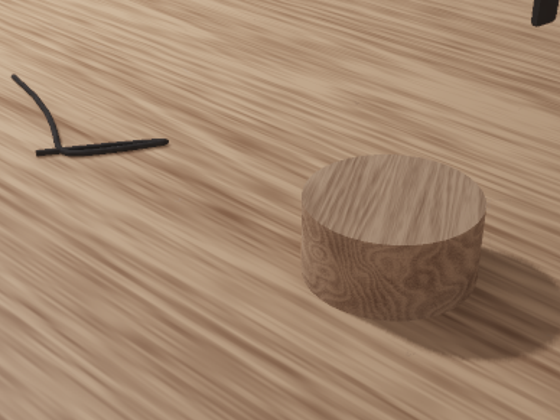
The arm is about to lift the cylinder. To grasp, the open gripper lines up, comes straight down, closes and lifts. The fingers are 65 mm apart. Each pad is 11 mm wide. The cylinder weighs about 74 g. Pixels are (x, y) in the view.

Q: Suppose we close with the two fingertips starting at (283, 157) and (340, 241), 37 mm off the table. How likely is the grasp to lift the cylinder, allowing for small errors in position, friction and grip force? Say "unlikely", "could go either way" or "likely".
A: unlikely
